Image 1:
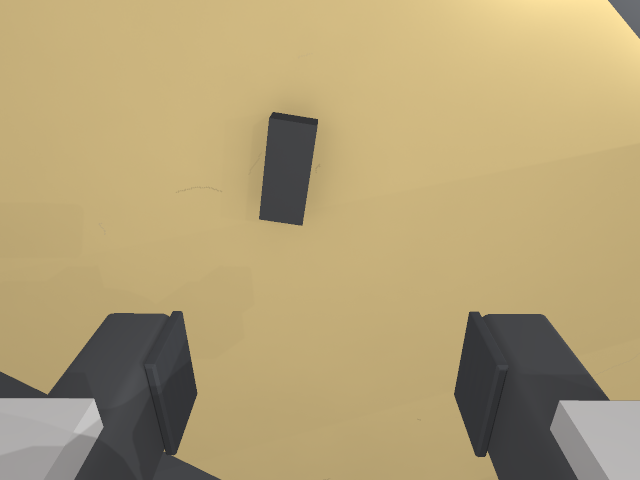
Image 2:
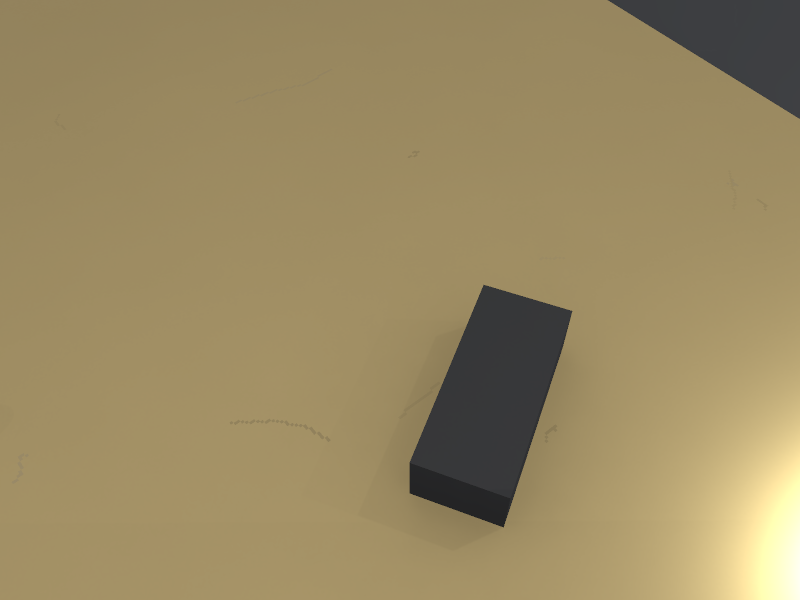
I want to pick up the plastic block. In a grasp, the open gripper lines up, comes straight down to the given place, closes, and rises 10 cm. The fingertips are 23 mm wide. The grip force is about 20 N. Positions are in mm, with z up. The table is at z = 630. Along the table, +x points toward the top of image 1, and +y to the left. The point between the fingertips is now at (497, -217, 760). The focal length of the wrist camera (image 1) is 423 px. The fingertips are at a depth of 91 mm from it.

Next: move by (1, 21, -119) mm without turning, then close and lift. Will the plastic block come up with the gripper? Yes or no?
Yes
